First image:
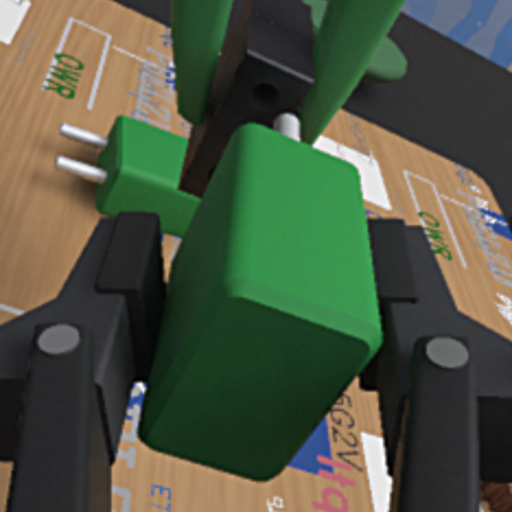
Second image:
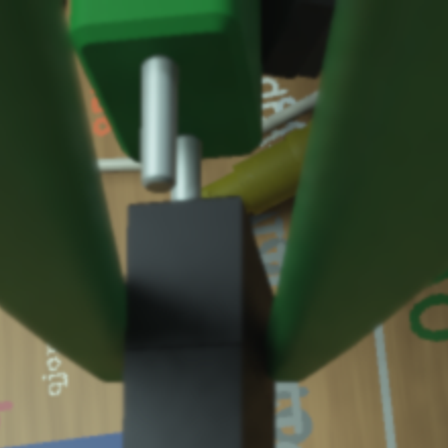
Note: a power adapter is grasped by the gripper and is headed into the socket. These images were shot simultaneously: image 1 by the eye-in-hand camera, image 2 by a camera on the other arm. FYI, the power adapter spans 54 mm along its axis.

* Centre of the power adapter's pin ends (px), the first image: (263, 166)
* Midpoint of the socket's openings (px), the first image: (242, 139)
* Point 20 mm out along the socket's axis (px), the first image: (235, 200)
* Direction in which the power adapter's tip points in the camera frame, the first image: [0.05, -0.60, 0.80]
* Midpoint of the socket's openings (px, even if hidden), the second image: (209, 253)
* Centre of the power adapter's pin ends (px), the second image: (173, 220)
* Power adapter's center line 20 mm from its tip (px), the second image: (174, 80)
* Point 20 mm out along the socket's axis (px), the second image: (210, 110)
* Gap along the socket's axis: 5.1 mm
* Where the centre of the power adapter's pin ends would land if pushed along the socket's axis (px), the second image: (173, 257)
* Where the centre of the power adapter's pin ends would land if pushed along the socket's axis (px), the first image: (264, 151)
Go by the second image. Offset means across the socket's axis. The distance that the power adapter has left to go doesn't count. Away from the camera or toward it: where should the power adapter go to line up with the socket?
Toward it
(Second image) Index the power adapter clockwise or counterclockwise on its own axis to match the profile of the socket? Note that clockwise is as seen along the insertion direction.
Clockwise
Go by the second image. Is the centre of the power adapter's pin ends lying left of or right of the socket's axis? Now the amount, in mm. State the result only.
4.7 mm left
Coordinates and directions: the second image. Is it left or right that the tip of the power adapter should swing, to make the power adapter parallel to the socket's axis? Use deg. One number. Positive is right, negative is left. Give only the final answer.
0
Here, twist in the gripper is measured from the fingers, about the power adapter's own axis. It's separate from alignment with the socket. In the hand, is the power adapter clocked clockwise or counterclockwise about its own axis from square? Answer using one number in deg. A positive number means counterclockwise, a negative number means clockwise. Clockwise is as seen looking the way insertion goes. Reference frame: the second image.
-24
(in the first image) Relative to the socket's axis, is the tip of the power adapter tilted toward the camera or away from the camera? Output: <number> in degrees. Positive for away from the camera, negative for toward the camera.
0
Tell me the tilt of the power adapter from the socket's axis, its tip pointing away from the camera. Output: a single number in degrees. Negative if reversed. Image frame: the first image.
0
